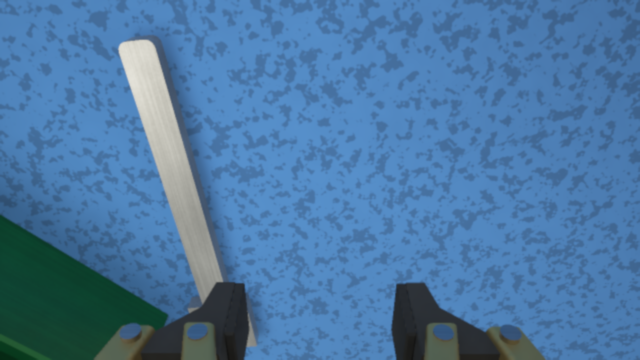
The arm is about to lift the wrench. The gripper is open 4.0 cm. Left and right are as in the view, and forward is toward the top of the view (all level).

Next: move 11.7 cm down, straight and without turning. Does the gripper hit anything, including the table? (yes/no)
yes

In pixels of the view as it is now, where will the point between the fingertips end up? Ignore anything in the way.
(320, 132)

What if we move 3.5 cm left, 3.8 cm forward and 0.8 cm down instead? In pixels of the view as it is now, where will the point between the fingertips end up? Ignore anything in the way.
(178, 169)

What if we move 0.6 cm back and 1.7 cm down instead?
(320, 279)

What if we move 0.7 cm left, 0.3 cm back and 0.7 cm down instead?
(296, 296)

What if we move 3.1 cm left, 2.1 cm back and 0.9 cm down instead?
(221, 333)
